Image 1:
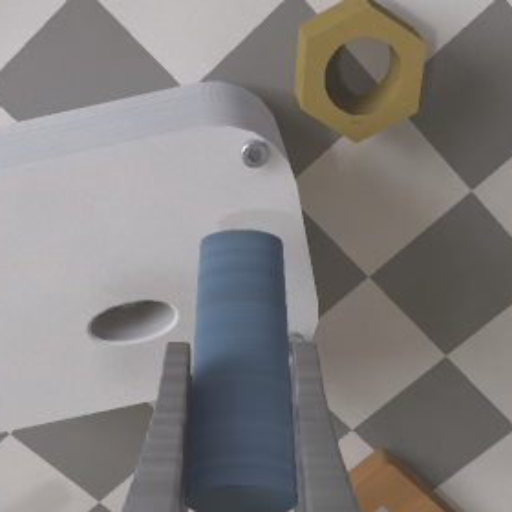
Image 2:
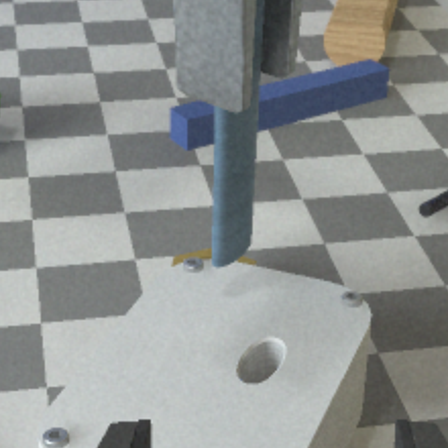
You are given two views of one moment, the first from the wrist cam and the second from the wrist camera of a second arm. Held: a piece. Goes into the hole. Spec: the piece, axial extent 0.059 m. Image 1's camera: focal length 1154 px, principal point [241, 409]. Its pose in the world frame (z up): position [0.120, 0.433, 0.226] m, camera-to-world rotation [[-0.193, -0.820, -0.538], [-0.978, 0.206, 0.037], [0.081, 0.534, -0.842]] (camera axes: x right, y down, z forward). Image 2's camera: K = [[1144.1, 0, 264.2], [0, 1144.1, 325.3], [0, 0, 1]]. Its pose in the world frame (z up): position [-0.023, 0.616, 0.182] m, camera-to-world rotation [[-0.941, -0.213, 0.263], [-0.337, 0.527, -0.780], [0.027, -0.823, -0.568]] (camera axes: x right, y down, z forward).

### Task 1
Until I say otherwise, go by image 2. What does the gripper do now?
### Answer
Tilt the piece's rear end 6.2° further from the camera, pivoting on its tip. Roll it 11.0° anticlockwise, as seen from its rear end. Shift the piece 6.2 mm to the right and 23.9 mm nearer to the camera. Then slide it straight in.
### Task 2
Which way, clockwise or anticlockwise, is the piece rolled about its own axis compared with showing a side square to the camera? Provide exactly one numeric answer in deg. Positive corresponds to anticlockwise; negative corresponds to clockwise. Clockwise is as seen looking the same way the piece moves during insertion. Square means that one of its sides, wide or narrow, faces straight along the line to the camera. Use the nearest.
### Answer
-30.8
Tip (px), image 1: [241, 244]
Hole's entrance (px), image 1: [132, 322]
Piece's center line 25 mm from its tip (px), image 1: [241, 333]
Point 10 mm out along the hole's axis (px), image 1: [132, 352]
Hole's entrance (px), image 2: [261, 360]
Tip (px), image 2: [231, 250]
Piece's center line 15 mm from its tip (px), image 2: [234, 187]
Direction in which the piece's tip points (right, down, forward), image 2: [-0.05, 0.76, 0.65]
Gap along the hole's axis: 9.1 mm
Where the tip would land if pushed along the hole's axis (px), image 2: [231, 289]
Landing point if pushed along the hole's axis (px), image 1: [236, 220]
